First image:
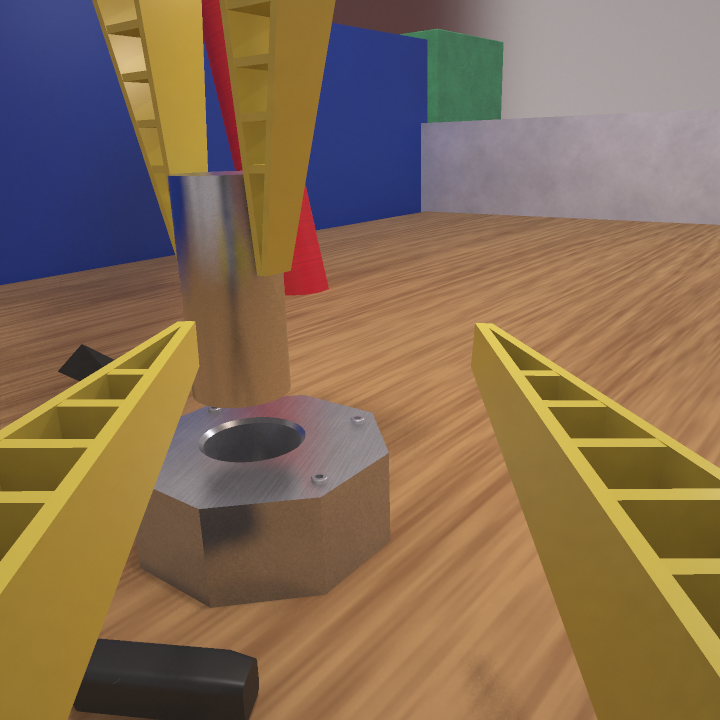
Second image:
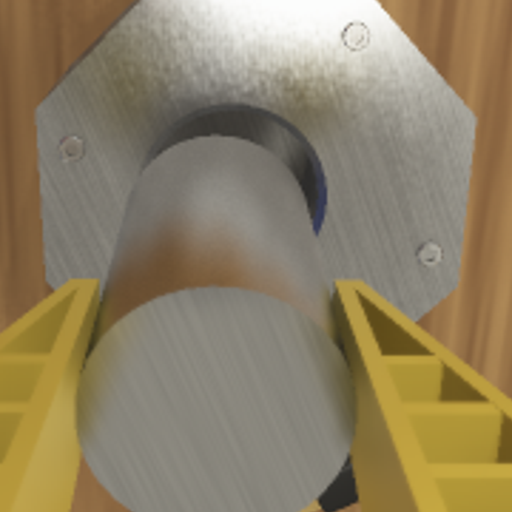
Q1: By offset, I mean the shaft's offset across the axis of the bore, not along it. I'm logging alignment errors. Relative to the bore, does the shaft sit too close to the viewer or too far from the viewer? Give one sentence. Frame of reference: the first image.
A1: It sits too far from the viewer.
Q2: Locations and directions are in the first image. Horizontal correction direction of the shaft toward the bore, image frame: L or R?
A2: R
